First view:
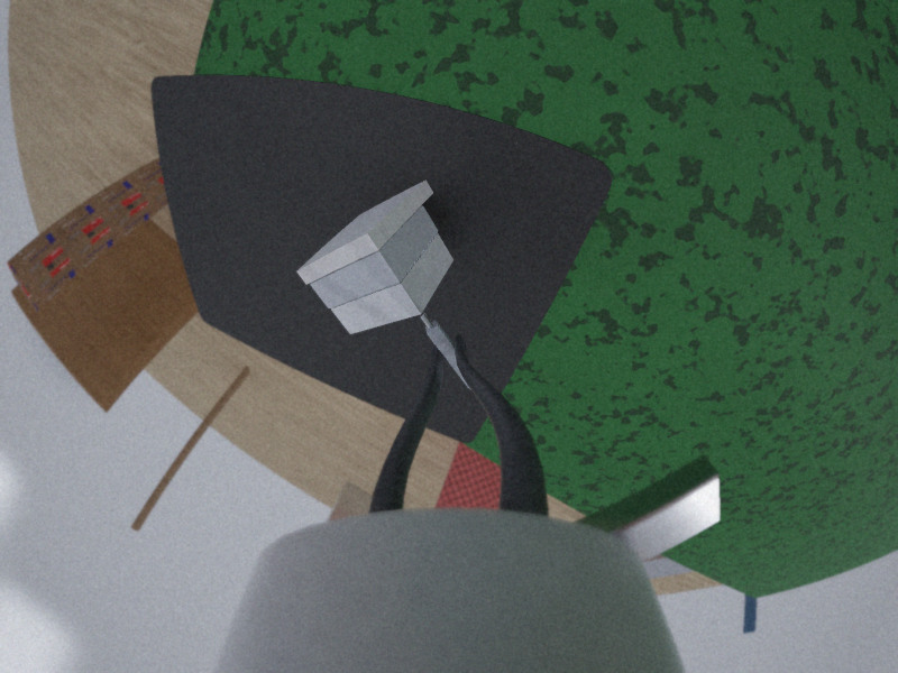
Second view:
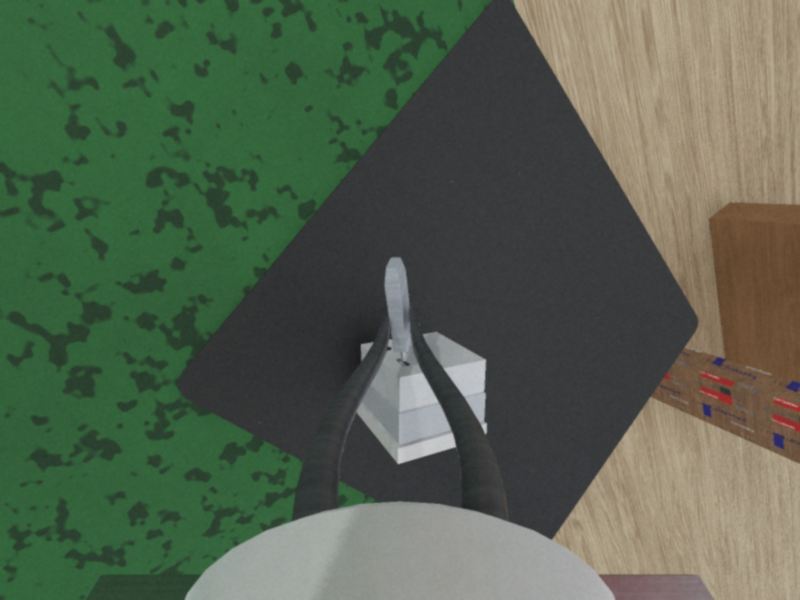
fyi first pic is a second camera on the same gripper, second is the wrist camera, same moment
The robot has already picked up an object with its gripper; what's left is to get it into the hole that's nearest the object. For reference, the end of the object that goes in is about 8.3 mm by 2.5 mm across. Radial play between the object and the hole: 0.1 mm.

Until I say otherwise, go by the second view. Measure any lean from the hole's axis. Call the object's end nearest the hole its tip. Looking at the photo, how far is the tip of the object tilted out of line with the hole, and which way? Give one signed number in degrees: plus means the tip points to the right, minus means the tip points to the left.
6°
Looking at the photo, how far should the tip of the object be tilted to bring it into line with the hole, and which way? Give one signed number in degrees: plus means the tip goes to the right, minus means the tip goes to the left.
-6°
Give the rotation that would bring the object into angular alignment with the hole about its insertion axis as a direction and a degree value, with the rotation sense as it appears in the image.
anticlockwise 37 deg
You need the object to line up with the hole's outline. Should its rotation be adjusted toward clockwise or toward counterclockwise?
It should be adjusted toward counterclockwise.
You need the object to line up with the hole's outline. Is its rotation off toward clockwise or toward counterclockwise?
It's off toward clockwise.
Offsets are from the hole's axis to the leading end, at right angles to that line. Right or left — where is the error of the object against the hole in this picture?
Right
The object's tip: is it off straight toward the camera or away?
Away, by 13°.
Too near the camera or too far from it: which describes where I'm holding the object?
Too near the camera.
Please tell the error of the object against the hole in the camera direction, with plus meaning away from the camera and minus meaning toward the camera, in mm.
-5.0 mm
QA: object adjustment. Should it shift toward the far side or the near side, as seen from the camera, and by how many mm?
Far side, 5.0 mm
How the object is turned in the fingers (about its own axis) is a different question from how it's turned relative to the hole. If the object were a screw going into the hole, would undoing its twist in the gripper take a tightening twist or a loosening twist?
It would take a loosening twist of 10 degrees.
